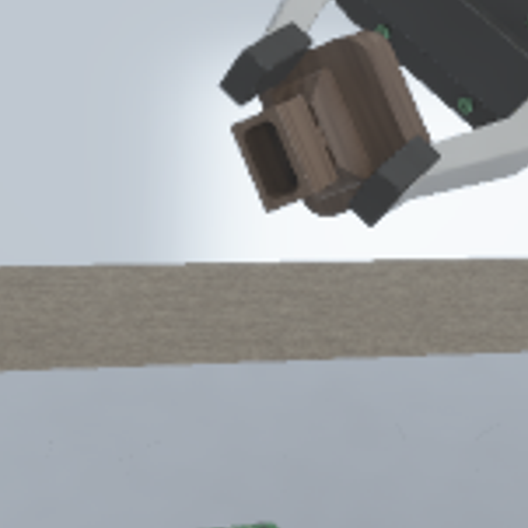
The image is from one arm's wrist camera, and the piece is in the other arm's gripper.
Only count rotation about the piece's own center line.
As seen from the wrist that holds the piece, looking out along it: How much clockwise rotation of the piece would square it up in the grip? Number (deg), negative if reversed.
26
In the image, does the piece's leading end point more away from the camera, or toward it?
Toward
